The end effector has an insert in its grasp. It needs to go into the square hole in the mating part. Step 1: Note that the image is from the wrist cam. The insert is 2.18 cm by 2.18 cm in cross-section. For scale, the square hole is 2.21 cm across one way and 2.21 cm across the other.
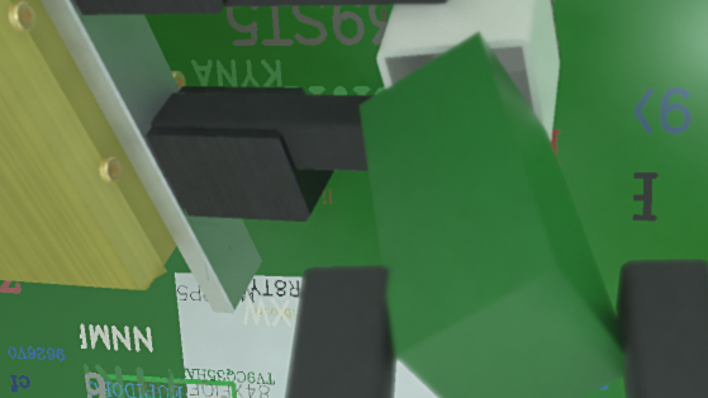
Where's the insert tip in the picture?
(455, 118)
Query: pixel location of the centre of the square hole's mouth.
(466, 109)
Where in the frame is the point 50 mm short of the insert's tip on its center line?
(514, 338)
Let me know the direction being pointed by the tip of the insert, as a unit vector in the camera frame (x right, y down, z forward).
[-0.19, -0.68, 0.71]
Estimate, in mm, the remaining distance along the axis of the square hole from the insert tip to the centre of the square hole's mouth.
4.2 mm
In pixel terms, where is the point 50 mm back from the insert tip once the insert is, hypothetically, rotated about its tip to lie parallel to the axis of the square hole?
(403, 360)
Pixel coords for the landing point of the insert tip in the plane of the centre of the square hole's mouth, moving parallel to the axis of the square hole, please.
(459, 102)
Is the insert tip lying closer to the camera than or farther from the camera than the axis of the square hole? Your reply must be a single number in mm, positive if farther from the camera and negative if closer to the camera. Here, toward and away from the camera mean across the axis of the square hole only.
-1.1
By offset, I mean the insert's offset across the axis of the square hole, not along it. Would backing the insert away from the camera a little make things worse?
No
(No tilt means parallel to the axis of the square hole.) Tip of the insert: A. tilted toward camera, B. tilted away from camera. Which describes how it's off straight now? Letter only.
B
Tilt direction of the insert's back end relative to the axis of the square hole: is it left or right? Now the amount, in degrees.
Right, 15°
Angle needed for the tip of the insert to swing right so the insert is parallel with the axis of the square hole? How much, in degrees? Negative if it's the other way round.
15
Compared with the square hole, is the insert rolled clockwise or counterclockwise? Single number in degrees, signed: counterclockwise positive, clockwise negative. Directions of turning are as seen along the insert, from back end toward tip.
20
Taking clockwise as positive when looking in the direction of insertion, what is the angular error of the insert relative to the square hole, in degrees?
-20°
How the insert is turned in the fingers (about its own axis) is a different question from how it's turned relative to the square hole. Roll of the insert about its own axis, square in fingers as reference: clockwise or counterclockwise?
Counterclockwise
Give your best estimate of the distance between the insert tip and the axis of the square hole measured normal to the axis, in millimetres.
1.8 mm
